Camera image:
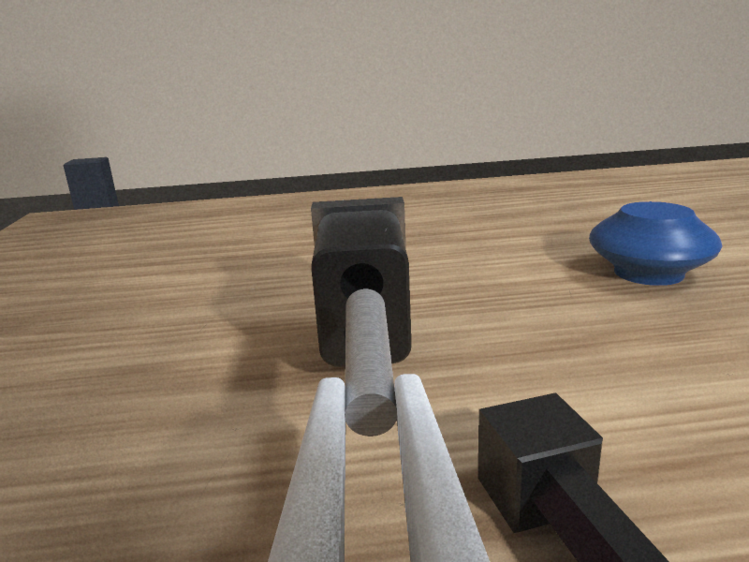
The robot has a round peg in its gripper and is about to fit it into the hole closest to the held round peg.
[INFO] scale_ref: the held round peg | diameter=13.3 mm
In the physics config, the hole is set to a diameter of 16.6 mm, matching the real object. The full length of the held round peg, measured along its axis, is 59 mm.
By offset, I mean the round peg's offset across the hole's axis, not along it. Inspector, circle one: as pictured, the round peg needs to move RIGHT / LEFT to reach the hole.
Left
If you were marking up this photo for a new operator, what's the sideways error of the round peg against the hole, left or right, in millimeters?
Right, 1 mm
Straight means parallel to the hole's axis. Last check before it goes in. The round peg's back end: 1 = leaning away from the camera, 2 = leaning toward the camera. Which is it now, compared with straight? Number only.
1
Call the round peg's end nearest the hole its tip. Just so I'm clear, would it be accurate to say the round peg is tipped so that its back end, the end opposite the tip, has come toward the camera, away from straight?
No
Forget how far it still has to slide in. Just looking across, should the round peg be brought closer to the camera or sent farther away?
farther away
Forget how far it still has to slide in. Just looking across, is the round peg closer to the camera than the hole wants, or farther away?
closer
